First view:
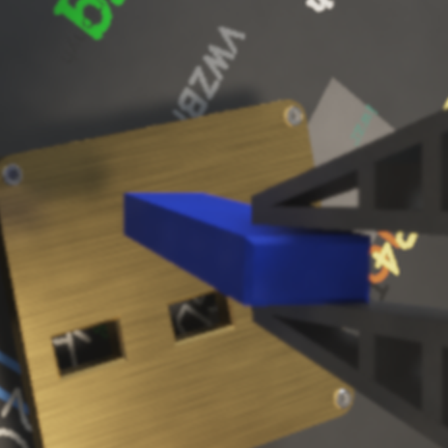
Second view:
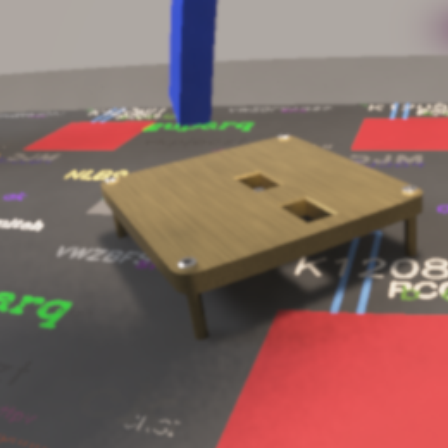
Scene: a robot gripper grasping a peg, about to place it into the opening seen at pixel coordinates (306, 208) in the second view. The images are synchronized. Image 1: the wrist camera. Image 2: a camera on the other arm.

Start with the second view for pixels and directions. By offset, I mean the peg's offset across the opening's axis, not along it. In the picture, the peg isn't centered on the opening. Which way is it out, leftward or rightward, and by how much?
Leftward, 37.4 mm
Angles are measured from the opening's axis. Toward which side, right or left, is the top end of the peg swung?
right
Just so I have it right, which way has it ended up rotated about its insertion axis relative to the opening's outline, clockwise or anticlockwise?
Clockwise
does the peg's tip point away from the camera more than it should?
yes
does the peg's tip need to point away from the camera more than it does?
no
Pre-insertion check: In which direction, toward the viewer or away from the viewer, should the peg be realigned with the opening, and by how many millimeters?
Away from the viewer, 10.4 mm
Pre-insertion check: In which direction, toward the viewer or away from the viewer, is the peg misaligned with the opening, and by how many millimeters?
Toward the viewer, 10.4 mm
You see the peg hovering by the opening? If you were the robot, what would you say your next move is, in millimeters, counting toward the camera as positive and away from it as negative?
-10.4 mm
